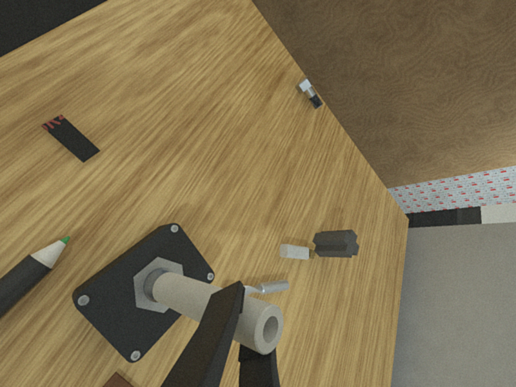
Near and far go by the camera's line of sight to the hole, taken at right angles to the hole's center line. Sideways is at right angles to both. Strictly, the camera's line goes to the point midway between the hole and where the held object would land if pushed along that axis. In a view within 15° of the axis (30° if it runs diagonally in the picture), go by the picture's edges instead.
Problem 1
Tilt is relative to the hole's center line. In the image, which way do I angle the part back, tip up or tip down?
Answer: Tip down
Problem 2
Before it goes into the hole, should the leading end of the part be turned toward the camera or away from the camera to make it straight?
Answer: away
